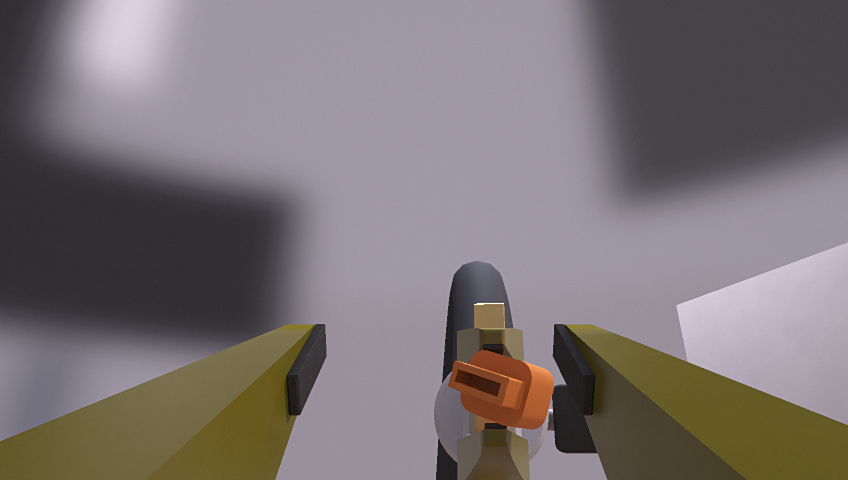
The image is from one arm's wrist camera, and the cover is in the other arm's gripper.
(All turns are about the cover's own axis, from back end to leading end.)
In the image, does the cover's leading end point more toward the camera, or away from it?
toward
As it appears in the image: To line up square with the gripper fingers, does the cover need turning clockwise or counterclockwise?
counterclockwise
